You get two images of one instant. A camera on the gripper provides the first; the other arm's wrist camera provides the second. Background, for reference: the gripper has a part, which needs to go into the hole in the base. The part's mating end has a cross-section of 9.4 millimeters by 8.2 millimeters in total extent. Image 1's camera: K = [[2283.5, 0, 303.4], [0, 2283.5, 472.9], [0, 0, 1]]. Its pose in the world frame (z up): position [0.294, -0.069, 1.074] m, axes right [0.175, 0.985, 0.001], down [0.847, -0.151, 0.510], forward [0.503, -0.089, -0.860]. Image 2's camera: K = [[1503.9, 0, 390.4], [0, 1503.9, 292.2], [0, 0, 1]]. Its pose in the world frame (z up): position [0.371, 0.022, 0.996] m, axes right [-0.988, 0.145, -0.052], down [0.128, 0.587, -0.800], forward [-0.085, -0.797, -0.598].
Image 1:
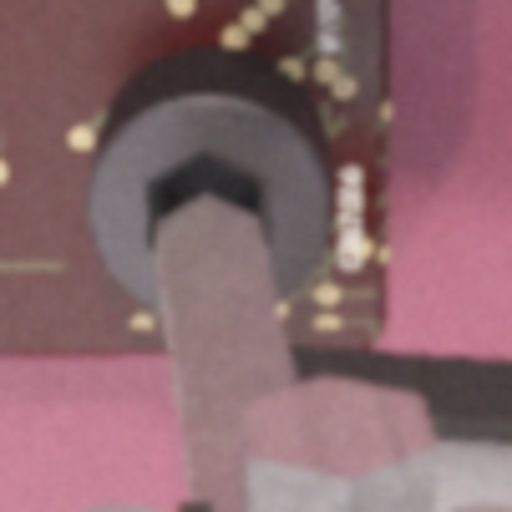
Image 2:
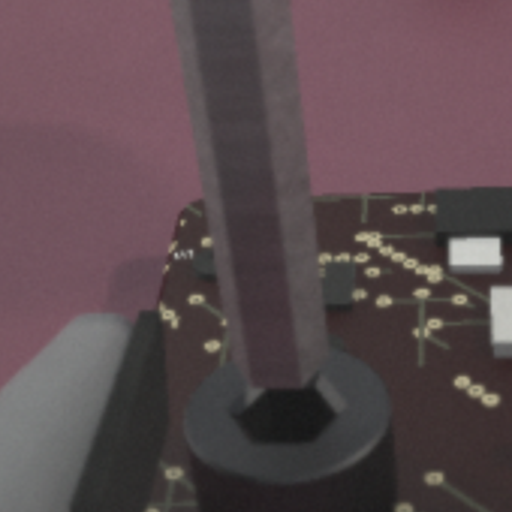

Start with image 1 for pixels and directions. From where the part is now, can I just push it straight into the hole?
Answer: Not yet. Swing the part's back end 6 degrees left, pivoting on its leading end. Then slide it straight in.
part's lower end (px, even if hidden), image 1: (207,245)
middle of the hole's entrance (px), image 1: (209,214)
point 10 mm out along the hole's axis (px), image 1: (205,266)
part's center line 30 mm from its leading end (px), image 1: (240,423)
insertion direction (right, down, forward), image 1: [0.00, -0.51, 0.86]
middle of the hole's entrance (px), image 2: (287,407)
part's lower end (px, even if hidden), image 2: (280,361)
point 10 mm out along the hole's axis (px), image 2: (277,328)
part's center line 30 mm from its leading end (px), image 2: (245,108)
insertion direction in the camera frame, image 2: [0.05, 0.80, 0.60]
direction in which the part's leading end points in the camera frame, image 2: [0.05, 0.73, 0.68]
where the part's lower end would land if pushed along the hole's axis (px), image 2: (286,407)
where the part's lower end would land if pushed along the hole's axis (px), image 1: (210,215)
